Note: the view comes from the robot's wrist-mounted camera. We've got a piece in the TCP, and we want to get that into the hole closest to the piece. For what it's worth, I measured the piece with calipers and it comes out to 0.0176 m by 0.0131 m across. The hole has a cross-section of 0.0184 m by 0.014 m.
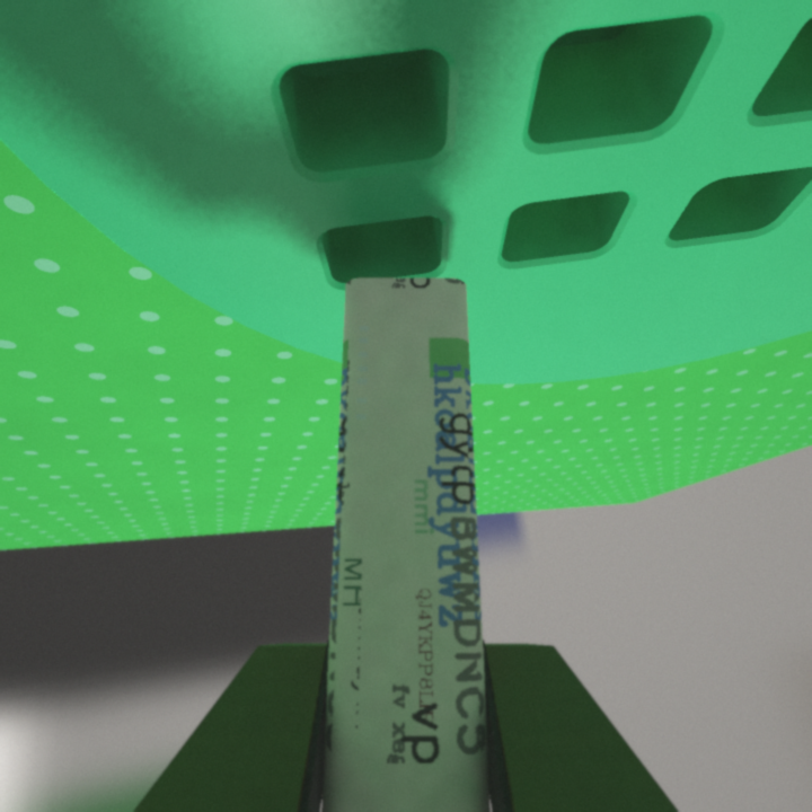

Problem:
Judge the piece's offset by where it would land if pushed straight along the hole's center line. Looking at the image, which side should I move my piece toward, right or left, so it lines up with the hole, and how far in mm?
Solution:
Left, 2.2 mm
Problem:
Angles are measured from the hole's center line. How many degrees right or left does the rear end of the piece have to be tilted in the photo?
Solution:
7.5° right.
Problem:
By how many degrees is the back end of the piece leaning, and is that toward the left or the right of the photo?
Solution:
7.5°, toward the left.
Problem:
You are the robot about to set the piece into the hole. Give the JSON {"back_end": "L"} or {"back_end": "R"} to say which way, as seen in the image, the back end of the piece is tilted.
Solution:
{"back_end": "L"}
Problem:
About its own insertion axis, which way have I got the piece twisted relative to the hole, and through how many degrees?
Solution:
Clockwise, through 1.9 degrees.
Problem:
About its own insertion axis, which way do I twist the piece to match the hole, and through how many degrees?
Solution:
Counterclockwise, through 1.9 degrees.
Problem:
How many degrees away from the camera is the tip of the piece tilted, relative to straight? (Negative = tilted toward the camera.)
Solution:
-1.6°
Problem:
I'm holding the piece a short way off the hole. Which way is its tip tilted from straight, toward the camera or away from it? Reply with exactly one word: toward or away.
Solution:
toward
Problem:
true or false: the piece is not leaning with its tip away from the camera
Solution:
true
